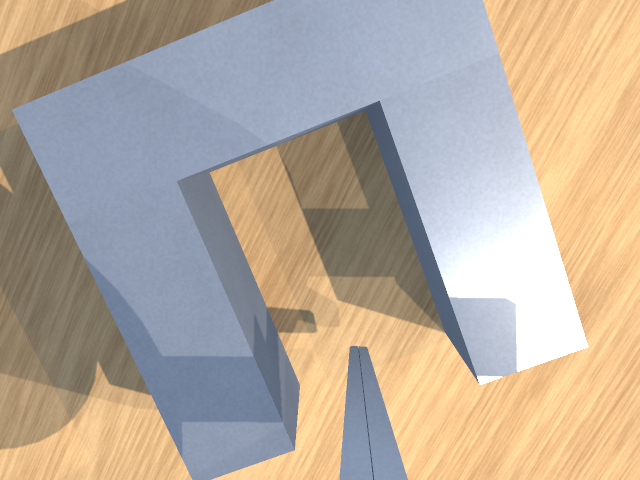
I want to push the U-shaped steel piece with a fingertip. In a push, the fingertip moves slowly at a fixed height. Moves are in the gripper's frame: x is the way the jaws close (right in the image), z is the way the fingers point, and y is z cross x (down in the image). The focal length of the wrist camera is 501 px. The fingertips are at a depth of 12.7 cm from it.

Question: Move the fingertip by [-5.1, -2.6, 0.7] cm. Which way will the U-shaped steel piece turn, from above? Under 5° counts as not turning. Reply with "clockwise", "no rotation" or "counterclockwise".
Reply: clockwise

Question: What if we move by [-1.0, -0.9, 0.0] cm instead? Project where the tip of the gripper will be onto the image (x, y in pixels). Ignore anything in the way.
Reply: [319, 323]

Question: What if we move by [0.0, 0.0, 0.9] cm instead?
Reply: [355, 332]
